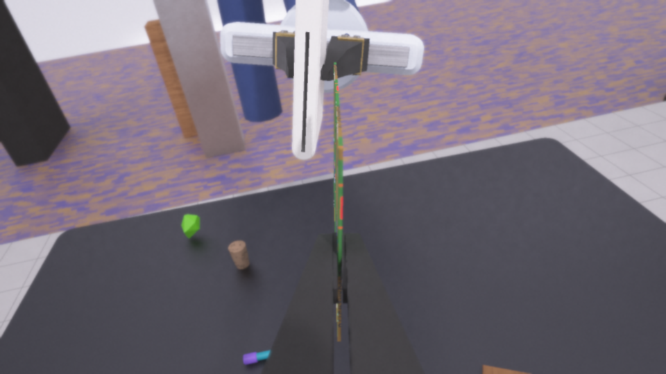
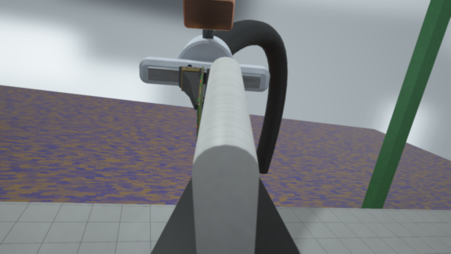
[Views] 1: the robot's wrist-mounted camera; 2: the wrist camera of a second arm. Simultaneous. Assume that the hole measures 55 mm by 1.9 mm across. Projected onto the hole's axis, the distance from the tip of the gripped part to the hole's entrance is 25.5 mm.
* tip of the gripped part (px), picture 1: (334, 129)
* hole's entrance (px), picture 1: (305, 95)
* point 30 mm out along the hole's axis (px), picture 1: (298, 111)
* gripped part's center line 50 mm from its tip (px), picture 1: (337, 185)
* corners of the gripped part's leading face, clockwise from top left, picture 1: (333, 65), (336, 65), (335, 185), (333, 185)
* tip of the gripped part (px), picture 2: (197, 151)
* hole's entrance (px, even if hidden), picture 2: (225, 167)
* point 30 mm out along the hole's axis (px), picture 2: (225, 134)
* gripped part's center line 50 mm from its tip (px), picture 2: (200, 116)
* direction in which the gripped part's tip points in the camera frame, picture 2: [0.05, 0.39, -0.92]
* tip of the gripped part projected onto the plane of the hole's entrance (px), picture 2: (191, 181)
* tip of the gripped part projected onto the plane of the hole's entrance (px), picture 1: (336, 114)
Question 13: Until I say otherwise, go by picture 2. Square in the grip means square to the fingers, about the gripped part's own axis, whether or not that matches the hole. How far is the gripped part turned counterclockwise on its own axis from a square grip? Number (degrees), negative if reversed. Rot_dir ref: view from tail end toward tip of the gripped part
-1
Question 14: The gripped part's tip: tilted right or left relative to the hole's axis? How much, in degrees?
right, 2 degrees
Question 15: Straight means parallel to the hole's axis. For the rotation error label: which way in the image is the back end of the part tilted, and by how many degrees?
Left, 2°
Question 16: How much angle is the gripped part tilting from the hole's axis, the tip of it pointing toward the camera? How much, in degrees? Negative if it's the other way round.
+4
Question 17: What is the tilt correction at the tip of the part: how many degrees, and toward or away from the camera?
4° away from the camera
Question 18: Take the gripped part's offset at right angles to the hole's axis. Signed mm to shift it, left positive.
-14 mm
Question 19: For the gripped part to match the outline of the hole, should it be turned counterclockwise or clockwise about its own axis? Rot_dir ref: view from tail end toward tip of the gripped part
clockwise
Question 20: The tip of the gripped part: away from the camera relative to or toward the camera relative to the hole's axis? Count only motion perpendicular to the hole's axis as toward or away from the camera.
away
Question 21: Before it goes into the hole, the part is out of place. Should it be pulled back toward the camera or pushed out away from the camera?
Pulled back
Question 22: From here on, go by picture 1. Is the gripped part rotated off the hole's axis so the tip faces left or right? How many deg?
left, 2 degrees
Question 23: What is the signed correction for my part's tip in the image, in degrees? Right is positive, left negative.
2°
